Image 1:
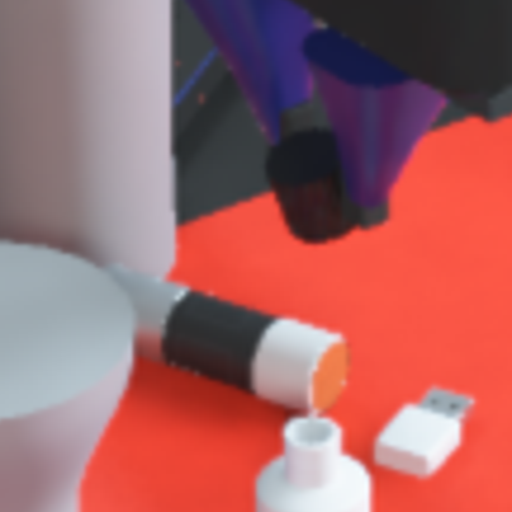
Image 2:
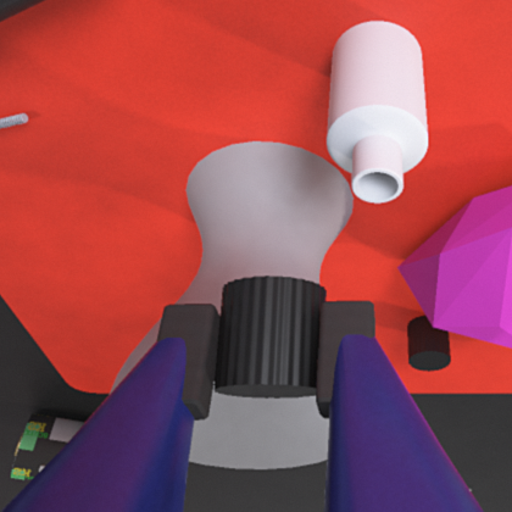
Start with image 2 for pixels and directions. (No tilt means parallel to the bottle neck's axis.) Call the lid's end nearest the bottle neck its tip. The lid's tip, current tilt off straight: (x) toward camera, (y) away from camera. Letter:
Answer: x
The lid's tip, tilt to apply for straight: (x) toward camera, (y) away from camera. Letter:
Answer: y
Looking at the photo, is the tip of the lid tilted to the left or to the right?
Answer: To the left.
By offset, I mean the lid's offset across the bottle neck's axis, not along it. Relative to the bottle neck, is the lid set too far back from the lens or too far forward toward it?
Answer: Too far forward toward the lens, 15.8 mm.
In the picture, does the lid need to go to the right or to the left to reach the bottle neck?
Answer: It needs to go to the right.
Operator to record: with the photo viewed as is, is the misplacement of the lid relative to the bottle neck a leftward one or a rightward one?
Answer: Leftward
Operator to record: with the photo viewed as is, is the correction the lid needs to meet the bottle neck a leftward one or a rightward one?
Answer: Rightward
